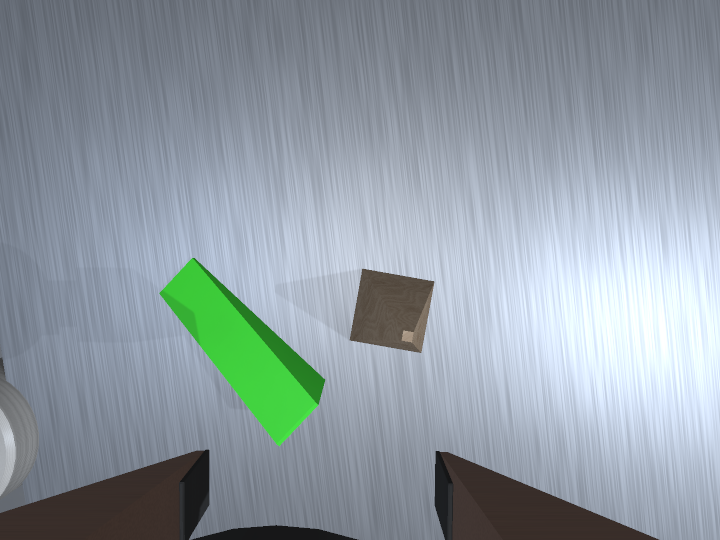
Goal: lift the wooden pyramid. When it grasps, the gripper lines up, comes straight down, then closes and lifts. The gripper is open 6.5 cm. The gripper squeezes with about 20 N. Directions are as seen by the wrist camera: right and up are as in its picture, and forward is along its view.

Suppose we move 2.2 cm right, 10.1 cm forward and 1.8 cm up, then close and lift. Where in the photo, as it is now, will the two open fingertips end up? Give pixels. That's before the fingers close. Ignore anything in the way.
[321, 344] and [437, 344]

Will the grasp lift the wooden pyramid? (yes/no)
yes
